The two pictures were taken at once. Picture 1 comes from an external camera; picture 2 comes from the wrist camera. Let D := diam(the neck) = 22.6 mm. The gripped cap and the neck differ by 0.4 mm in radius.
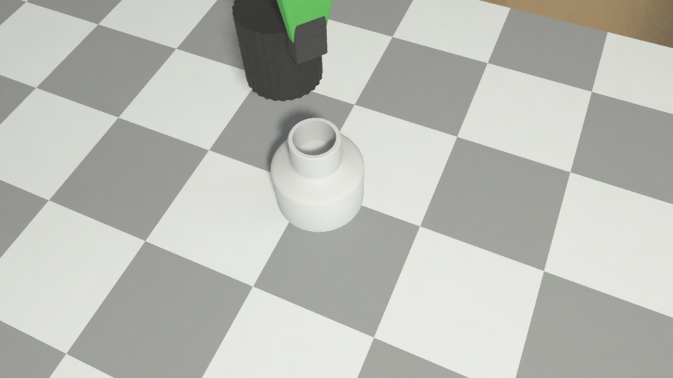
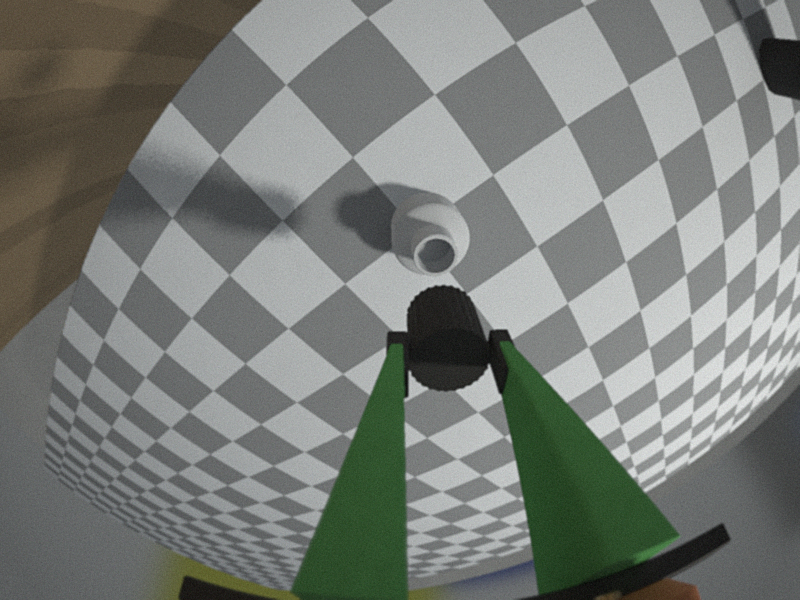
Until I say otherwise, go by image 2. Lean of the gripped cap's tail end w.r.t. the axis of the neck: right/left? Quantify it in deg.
Left, 1°
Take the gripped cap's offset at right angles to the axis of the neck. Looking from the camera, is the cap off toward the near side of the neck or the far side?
Far side
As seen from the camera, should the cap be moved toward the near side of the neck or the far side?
near
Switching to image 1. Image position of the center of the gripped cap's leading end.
(284, 73)
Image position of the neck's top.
(314, 137)
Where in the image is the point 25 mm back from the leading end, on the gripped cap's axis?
(276, 15)
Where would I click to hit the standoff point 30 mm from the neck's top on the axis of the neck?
(309, 88)
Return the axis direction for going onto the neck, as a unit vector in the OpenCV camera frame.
[0.03, 0.54, 0.84]
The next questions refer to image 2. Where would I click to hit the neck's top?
(436, 256)
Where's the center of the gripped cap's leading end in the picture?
(441, 315)
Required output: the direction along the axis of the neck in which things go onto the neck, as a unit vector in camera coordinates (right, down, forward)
[-0.03, -0.52, 0.85]
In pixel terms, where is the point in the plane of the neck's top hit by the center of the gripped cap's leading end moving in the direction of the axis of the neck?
(430, 270)
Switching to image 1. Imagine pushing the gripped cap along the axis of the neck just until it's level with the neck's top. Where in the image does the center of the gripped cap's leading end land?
(294, 140)
